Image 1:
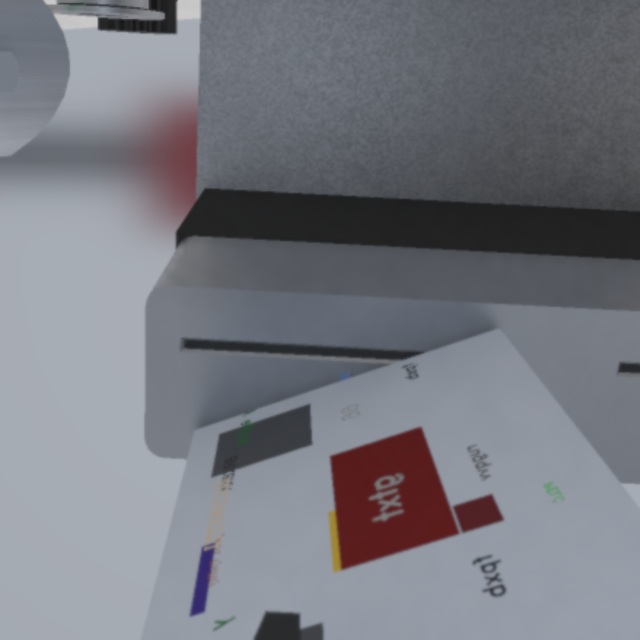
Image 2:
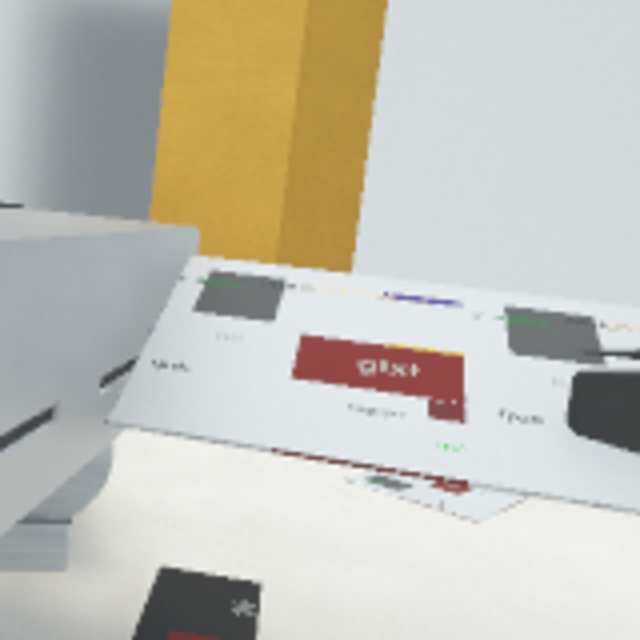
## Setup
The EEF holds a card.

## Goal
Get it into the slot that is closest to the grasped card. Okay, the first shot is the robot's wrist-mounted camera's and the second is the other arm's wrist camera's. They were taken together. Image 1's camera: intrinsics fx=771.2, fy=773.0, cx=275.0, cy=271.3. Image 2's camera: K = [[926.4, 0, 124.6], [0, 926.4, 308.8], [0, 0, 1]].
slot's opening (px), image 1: (346, 354)
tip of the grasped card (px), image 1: (344, 382)
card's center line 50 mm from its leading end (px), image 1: (376, 572)
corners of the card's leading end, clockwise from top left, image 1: (202, 427), (490, 330), (492, 335), (204, 431)
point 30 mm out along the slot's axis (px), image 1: (363, 439)
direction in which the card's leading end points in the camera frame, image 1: [0.02, -0.26, 0.96]
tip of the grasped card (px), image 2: (154, 327)
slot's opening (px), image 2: (149, 356)
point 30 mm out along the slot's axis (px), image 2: (332, 383)
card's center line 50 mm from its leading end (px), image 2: (472, 372)
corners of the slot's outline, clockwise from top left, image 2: (103, 378), (182, 332), (181, 340), (102, 390)
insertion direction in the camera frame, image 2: [-0.96, -0.13, 0.25]
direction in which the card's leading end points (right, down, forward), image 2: [-0.96, -0.13, 0.25]
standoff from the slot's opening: 0 mm
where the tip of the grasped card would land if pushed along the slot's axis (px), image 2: (152, 327)
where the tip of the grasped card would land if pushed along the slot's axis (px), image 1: (344, 381)
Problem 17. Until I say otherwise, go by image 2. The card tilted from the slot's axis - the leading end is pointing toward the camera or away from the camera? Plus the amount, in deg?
0°
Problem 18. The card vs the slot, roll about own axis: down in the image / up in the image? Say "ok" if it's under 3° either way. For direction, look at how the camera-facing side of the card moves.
down
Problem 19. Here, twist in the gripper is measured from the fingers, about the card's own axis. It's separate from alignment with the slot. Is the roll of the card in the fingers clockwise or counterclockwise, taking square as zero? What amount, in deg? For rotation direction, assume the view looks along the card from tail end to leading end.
counterclockwise, 23°
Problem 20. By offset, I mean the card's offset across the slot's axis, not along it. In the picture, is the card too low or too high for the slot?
It's too high in the picture.
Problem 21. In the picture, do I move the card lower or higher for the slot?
Move it lower in the picture.
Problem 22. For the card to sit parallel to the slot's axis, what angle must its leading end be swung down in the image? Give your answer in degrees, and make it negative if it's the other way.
0
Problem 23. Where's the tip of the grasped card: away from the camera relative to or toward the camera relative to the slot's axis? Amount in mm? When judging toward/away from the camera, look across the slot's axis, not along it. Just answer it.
toward, 1 mm
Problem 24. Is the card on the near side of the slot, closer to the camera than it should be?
Yes
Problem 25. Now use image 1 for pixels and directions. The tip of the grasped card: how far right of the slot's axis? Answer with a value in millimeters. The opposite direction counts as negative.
-1
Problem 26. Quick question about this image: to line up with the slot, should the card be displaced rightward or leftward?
It should be displaced rightward.
